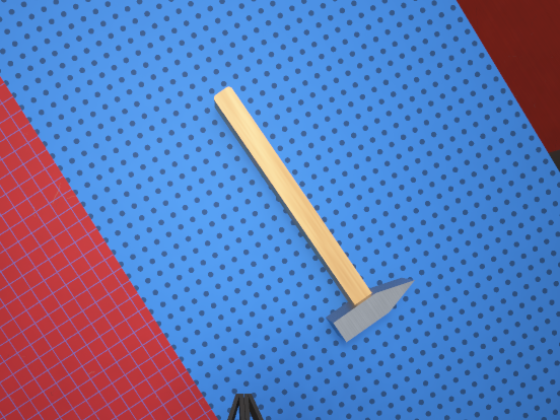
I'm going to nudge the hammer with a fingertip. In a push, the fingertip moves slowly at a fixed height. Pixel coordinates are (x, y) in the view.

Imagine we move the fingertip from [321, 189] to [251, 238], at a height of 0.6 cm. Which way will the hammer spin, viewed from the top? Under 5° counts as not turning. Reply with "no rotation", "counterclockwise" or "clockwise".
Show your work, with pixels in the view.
In the view, it goes mostly left.
The center of mass is at [353, 291].
The push's line passes above the center of mass.
Pushing left, above the center of mass, turns it counterclockwise.
Answer: counterclockwise
